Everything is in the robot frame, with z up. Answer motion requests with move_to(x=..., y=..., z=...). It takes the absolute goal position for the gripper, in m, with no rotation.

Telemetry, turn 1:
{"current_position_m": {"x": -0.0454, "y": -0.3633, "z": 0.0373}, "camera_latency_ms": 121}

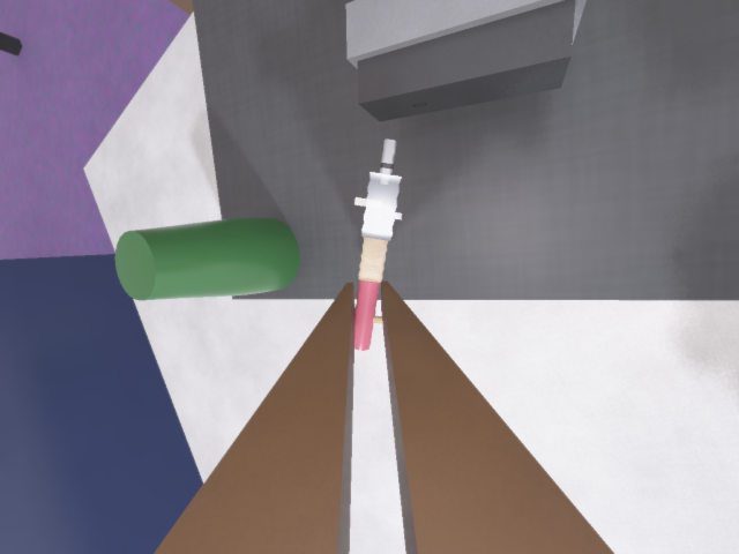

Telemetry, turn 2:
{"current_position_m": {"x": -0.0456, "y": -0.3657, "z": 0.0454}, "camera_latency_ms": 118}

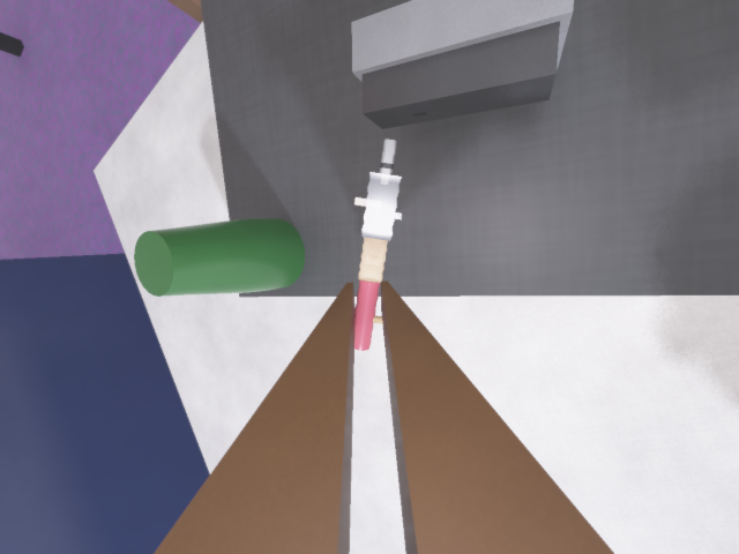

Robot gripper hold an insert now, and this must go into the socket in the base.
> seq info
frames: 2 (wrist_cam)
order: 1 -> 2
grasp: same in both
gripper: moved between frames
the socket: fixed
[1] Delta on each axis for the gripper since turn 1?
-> {"x": -0.0002, "y": -0.0024, "z": 0.0081}
